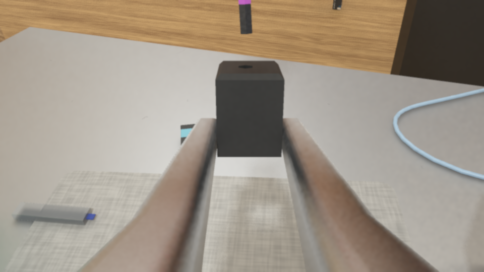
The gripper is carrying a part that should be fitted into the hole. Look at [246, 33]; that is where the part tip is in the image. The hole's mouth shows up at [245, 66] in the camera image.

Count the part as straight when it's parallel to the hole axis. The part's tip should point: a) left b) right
a
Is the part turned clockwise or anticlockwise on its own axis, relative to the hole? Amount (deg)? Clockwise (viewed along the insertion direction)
Can't tell exactly from this view: somewhere between 5.0 degrees clockwise and 30.0 degrees anticlockwise. A closer look or another angle would help.
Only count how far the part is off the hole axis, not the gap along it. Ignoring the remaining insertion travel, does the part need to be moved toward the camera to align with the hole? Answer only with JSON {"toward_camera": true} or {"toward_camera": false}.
{"toward_camera": true}
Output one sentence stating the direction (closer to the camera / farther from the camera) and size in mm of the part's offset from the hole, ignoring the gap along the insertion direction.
The part is 9.1 mm farther from the camera.
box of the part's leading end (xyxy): [240, 32, 252, 34]
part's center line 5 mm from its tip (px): [245, 16]
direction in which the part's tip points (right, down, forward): [0.06, 0.93, 0.36]
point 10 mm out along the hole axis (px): [245, 32]
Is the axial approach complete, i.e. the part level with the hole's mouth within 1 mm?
no
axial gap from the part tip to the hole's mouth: 8.5 mm
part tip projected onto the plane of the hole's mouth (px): [246, 60]
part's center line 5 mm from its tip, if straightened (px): [246, 16]
